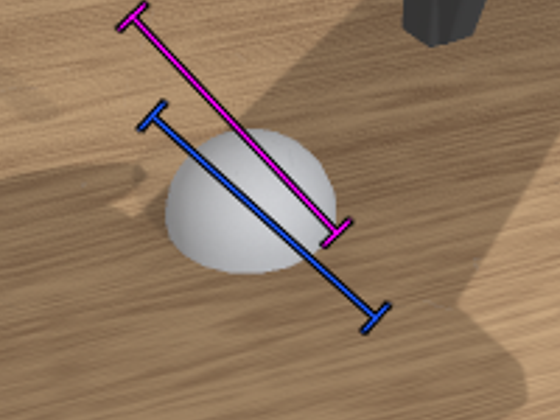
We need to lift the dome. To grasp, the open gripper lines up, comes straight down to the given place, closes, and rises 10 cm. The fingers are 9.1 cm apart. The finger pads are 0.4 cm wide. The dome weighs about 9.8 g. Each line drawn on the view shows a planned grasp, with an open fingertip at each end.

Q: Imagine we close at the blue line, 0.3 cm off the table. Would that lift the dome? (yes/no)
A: yes
